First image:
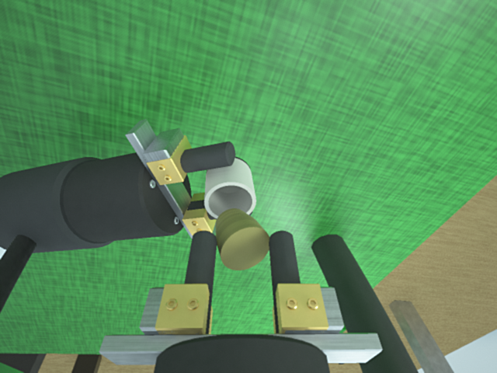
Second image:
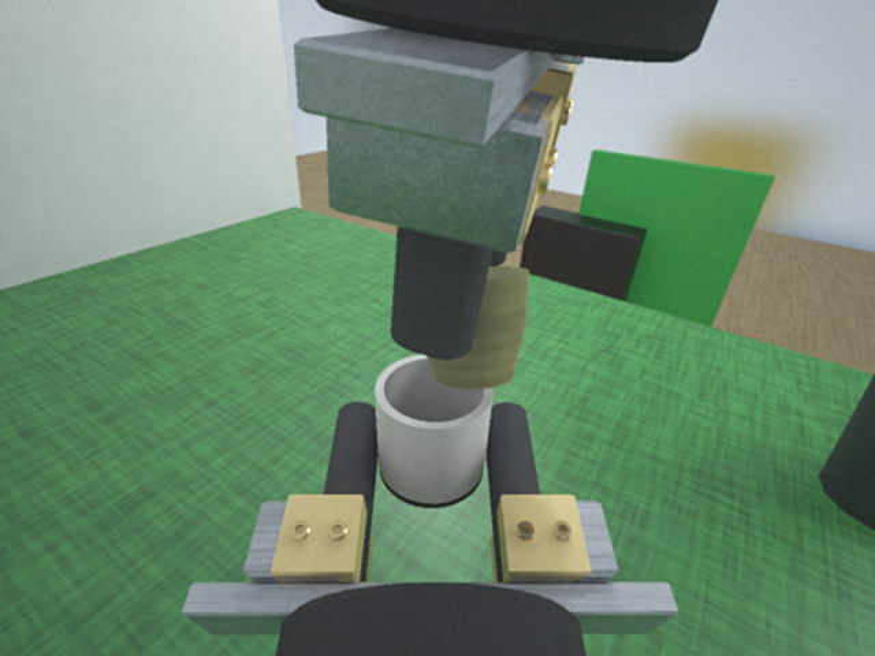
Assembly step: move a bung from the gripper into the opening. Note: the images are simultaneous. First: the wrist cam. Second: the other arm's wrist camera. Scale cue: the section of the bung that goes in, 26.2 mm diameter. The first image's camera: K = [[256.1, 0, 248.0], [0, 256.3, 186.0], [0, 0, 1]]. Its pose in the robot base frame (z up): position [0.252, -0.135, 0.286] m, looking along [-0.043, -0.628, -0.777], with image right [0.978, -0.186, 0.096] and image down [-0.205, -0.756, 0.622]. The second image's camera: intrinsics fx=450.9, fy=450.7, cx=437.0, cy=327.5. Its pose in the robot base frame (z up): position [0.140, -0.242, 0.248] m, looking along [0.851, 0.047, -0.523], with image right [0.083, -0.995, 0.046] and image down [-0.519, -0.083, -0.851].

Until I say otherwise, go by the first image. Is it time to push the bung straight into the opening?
Not yet. Tilt the bung's back end 16° left and 10° away from the camera, pivoting on its leading end. Move the bung 10.1 mm towards the camera. Then slide it straight in.
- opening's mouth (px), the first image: (230,202)
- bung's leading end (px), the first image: (231,222)
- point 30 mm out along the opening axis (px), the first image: (232,241)
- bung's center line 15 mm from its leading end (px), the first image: (239,237)
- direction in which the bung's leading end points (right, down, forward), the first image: [-0.36, -0.43, 0.83]
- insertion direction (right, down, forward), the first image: [-0.10, -0.61, 0.79]
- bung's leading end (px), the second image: (473,375)
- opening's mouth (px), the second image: (434,387)
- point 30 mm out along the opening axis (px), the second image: (437,284)
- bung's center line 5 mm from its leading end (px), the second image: (472,356)
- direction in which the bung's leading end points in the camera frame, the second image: [0.06, 0.97, 0.23]
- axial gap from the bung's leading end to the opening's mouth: 6.5 mm
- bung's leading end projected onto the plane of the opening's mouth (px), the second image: (471,395)
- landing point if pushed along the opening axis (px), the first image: (230,215)
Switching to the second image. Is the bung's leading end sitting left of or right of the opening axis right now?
right
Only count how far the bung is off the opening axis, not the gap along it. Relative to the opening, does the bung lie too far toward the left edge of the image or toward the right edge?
It lies too far toward the right edge.
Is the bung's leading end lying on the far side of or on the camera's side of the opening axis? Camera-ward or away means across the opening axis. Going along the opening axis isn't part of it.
camera's side
